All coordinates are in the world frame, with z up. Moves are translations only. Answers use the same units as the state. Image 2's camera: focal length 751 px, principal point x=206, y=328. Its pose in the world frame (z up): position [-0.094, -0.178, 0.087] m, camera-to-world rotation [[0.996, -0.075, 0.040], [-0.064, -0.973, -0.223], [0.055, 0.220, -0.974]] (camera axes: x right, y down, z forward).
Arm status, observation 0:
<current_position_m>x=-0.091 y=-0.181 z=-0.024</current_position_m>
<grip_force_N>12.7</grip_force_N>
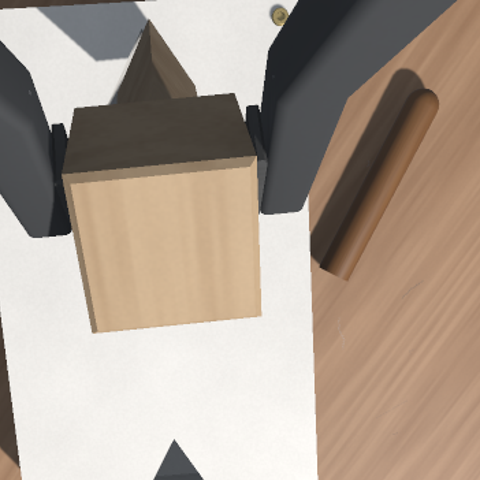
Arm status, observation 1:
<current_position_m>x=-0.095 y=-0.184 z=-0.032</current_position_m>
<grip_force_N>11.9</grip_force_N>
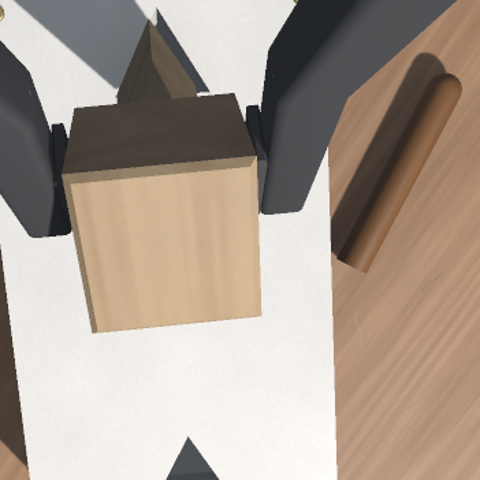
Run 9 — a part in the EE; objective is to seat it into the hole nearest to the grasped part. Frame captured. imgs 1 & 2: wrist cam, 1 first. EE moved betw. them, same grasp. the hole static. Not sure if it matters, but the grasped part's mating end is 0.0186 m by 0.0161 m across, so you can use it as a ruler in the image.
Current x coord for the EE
-0.095
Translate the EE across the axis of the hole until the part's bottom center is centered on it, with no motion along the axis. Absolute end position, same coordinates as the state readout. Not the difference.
x=-0.093 y=-0.184 z=-0.032
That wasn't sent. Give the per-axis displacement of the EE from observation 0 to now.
x=-0.004 y=-0.003 z=-0.008
